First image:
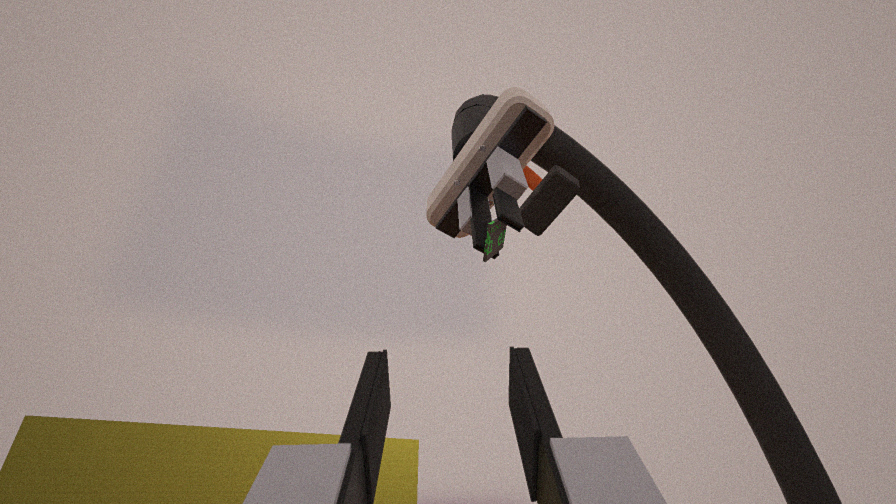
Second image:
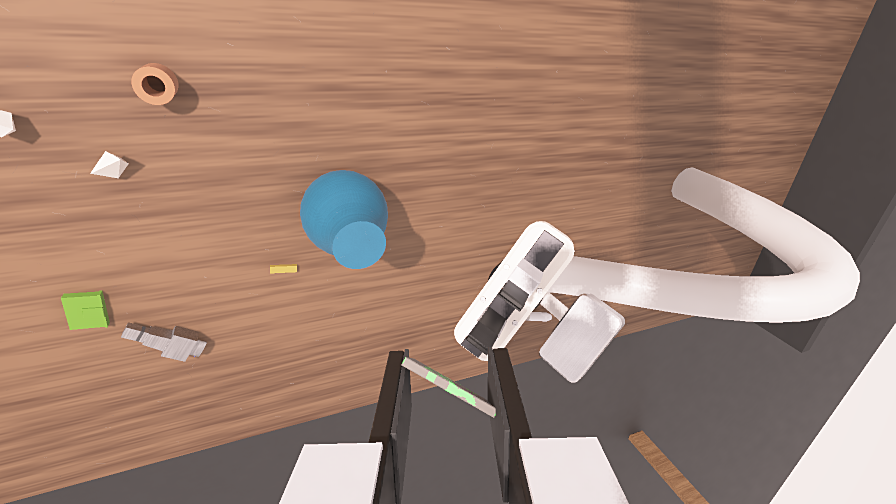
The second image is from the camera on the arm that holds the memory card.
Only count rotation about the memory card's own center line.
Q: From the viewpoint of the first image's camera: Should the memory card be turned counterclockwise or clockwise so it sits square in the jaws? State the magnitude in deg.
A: 30 degrees clockwise

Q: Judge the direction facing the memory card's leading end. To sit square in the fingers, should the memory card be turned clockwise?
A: Yes

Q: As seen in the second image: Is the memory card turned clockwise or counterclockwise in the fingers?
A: Clockwise

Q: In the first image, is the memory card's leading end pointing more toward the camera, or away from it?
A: Toward
